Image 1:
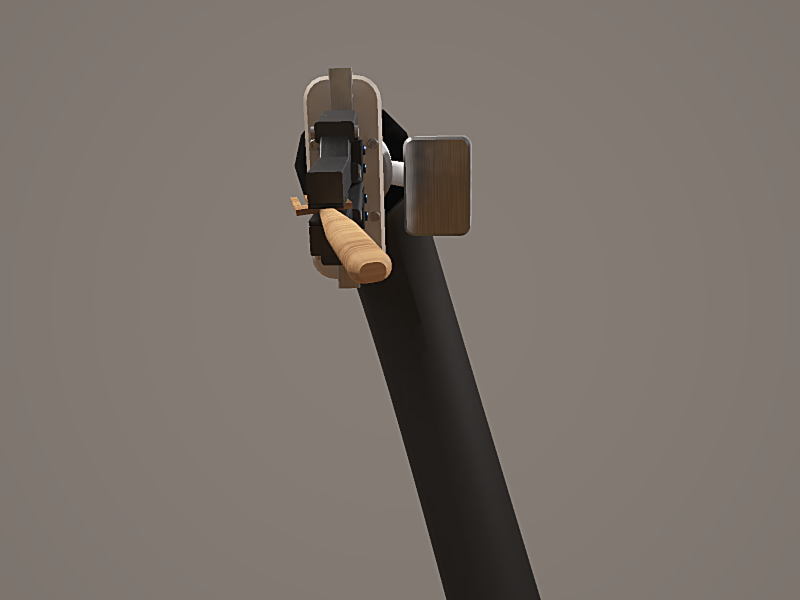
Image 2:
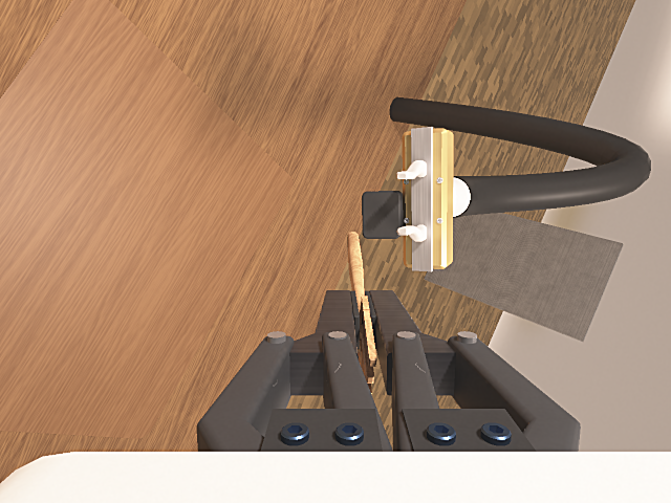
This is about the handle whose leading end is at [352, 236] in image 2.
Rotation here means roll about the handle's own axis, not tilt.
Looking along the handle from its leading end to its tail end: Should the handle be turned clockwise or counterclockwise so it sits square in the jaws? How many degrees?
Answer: clockwise, 5°

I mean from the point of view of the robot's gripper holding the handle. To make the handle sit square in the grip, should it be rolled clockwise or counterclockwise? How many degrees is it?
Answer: counterclockwise, 5°

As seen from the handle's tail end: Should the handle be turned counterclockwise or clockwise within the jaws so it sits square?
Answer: counterclockwise
